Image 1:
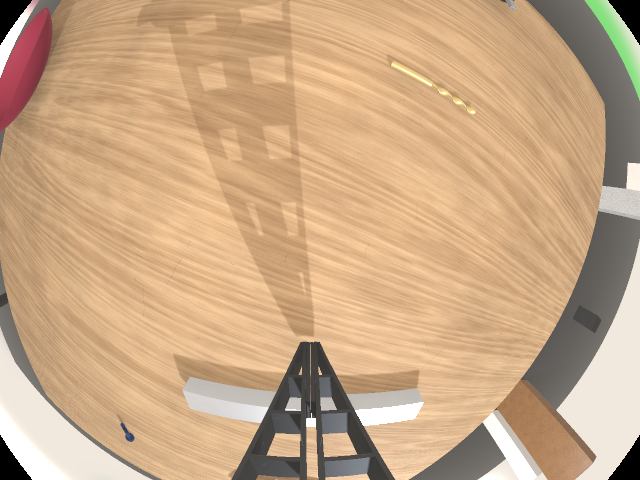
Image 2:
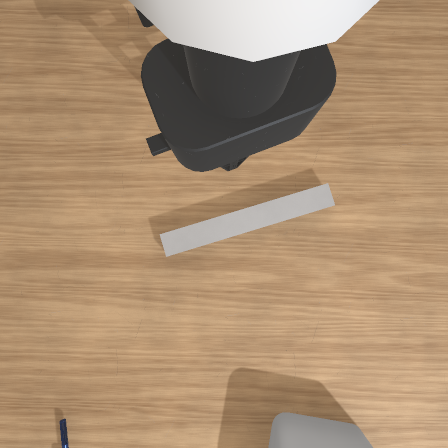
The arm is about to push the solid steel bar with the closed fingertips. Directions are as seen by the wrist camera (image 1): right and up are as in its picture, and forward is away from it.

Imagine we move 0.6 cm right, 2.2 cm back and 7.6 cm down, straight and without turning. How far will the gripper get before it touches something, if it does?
All the way

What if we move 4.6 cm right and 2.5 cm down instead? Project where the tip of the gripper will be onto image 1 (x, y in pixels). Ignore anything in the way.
(384, 382)

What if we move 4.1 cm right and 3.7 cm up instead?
(384, 288)
